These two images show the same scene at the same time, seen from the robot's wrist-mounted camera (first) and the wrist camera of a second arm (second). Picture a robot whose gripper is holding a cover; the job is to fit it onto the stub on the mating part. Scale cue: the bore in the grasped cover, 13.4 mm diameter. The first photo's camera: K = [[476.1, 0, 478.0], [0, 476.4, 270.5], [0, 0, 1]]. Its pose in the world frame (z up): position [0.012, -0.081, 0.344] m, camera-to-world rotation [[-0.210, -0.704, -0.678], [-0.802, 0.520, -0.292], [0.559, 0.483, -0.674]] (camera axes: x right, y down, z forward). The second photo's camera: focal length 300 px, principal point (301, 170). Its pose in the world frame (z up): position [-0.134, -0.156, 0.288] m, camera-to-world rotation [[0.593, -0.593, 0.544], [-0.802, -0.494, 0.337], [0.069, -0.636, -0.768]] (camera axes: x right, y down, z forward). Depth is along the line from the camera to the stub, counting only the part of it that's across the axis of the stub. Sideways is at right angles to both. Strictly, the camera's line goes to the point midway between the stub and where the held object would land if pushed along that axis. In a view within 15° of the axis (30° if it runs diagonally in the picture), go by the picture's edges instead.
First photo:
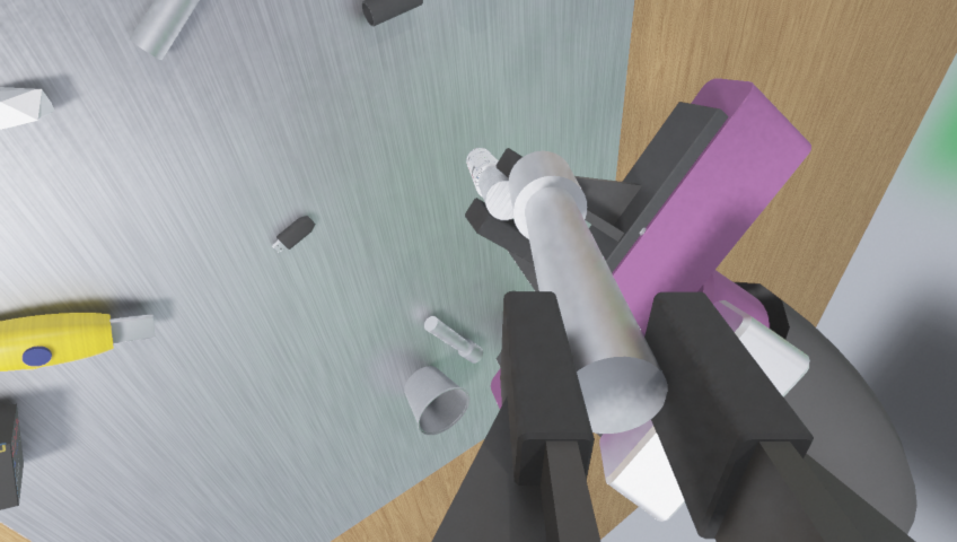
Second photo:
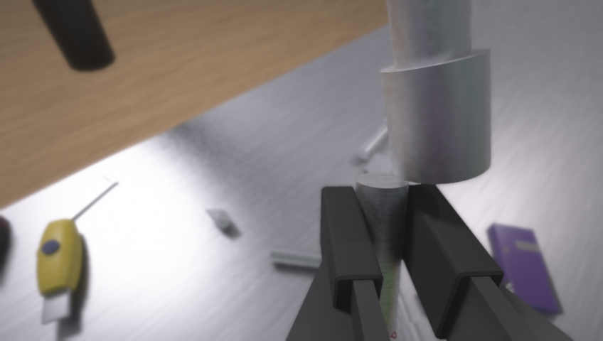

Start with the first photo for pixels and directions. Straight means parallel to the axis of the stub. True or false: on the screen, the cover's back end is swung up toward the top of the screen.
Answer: False
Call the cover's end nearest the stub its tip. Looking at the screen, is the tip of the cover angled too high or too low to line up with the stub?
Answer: Too high
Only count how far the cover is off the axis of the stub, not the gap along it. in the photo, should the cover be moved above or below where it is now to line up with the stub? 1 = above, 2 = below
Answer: 2
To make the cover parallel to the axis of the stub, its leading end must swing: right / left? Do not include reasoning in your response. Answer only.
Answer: Left
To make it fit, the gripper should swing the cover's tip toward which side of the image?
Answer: Left
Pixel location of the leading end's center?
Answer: (540, 182)
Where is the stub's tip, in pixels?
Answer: (505, 200)
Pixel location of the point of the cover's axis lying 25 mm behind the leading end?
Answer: (550, 213)
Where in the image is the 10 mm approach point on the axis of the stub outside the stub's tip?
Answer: (508, 206)
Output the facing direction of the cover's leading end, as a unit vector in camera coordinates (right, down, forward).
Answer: [-0.01, -0.51, 0.86]
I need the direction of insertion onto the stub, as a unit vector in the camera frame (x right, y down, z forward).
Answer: [-0.06, -0.32, 0.95]
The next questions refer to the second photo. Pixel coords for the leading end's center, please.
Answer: (438, 165)
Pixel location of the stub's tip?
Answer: (381, 179)
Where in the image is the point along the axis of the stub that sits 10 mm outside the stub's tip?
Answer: (383, 140)
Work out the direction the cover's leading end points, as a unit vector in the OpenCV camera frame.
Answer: [0.22, 0.91, 0.34]
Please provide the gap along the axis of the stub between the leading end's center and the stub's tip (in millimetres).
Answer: 4.9
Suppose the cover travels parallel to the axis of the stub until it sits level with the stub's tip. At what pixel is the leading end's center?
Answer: (436, 185)
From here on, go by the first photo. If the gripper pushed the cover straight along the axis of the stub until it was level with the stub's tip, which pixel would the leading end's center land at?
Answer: (537, 180)
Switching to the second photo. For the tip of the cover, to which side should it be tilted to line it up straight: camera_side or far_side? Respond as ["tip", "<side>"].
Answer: ["tip", "camera_side"]
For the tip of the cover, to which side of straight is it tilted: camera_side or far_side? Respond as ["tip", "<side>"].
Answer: ["tip", "far_side"]
